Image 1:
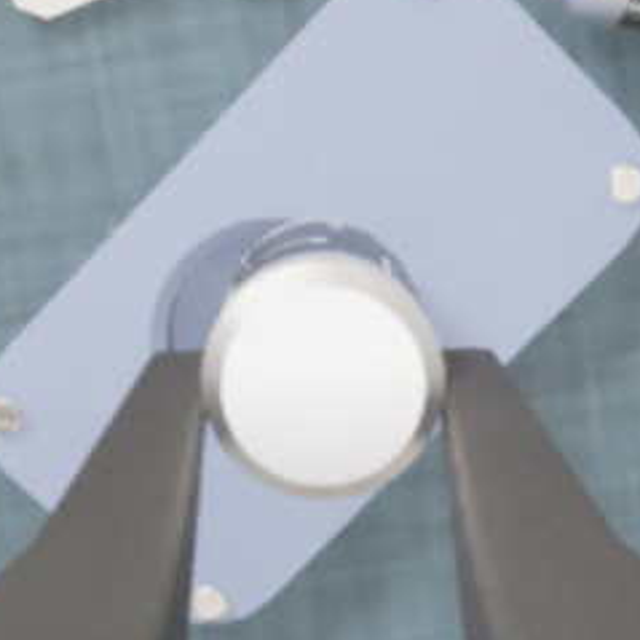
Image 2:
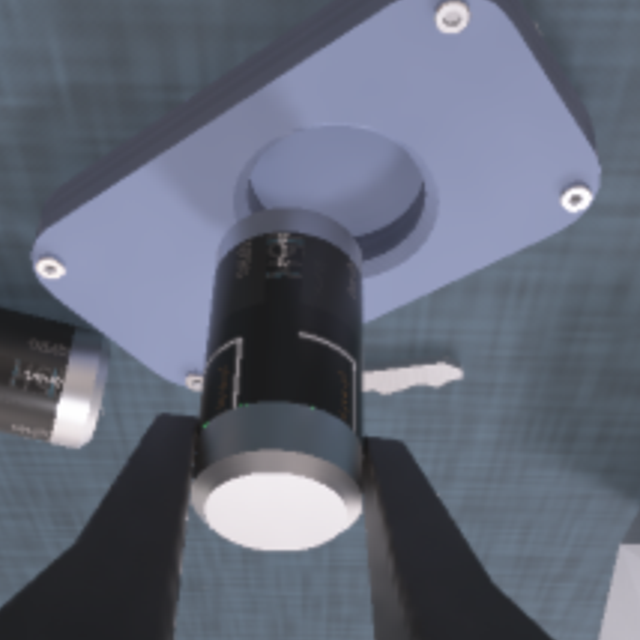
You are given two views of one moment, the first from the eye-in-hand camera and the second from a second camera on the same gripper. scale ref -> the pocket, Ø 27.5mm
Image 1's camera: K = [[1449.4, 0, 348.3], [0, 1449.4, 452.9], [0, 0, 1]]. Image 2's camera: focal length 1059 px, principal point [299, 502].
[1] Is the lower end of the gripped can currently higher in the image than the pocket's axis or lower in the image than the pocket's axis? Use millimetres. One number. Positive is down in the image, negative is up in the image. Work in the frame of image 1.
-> -5
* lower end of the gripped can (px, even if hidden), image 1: [322, 307]
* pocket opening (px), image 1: [274, 342]
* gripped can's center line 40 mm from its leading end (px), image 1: [323, 371]
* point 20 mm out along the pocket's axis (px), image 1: [268, 370]
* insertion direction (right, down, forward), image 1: [-0.02, -0.23, 0.97]
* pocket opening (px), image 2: [335, 208]
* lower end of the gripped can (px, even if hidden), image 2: [289, 255]
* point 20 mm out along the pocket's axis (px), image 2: [333, 305]
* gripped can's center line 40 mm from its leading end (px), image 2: [278, 466]
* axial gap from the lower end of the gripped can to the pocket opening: 6 mm
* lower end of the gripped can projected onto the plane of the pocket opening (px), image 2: [291, 228]
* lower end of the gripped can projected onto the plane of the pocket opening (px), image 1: [322, 301]
